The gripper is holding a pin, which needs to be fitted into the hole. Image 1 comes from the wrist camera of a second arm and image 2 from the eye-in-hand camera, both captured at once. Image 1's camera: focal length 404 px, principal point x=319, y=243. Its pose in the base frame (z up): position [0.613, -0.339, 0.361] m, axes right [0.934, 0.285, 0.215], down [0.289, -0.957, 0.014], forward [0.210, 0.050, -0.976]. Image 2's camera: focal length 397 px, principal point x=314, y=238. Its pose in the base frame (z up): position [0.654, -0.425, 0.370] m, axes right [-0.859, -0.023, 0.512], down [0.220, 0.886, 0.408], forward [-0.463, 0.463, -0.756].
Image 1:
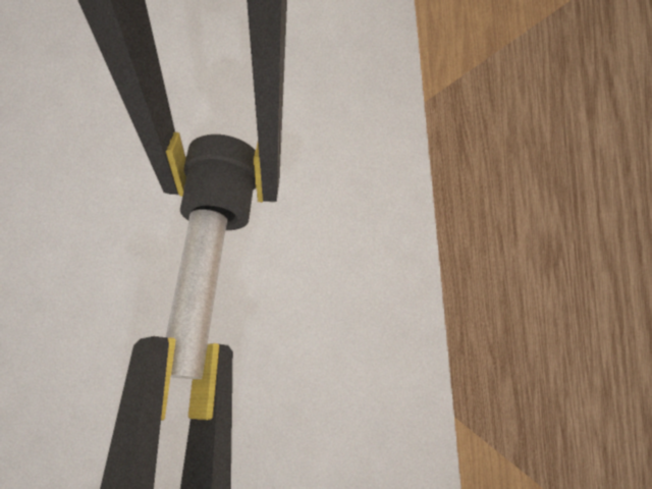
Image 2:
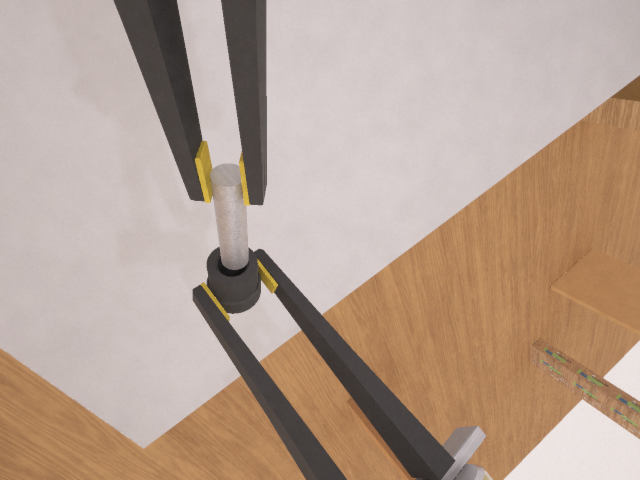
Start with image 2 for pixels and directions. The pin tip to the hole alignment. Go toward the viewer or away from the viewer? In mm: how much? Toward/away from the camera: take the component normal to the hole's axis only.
1.8 mm toward
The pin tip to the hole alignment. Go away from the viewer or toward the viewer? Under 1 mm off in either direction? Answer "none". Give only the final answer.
Toward
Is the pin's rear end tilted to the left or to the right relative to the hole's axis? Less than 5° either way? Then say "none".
none
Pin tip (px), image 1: x=208, y=218
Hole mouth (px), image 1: x=214, y=216
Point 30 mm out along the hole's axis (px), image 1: x=199, y=305
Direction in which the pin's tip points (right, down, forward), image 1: [0.05, -0.92, 0.39]
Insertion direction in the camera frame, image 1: [0.05, -0.92, 0.39]
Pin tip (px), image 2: x=235, y=258
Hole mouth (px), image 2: x=232, y=263
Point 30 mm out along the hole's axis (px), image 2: x=228, y=217
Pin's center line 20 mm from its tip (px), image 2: x=232, y=229
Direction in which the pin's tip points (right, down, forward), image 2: [-0.10, 0.62, 0.78]
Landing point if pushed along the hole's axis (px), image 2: x=235, y=259
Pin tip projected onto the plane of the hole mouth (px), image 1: x=208, y=217
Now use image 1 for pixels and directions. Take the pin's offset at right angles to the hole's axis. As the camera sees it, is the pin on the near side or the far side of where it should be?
the far side
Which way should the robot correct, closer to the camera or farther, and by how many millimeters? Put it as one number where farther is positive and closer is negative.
-1.4 mm
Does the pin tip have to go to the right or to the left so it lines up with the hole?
Right
